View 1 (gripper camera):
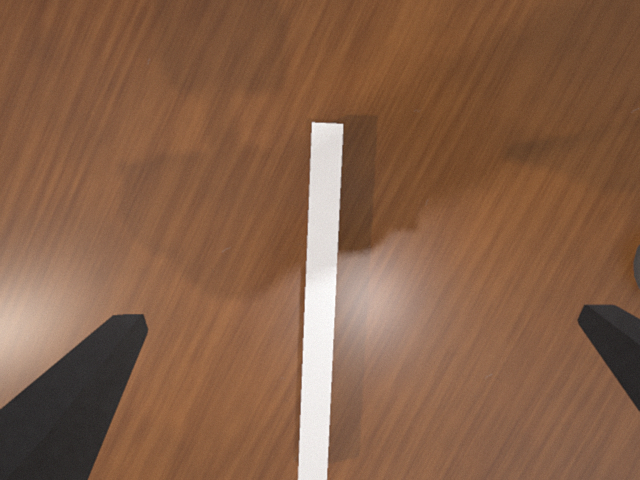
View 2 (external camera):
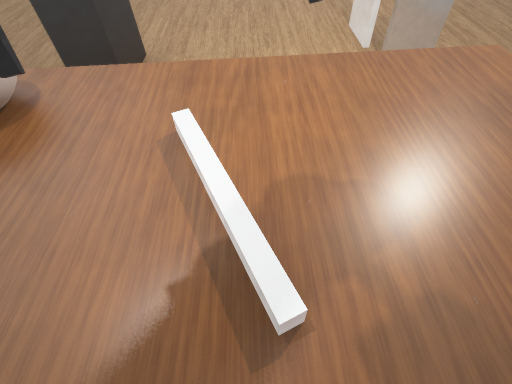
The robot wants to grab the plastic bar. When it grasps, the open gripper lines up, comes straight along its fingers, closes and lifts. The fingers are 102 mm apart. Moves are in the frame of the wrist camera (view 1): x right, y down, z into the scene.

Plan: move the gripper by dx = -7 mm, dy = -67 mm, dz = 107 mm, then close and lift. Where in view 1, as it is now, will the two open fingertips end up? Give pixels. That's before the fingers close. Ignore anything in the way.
(230, 147) and (424, 144)

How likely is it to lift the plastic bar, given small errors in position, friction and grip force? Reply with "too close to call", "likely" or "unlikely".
too close to call

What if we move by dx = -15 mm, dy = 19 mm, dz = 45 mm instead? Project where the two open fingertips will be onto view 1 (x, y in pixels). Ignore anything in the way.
(163, 346) and (449, 340)
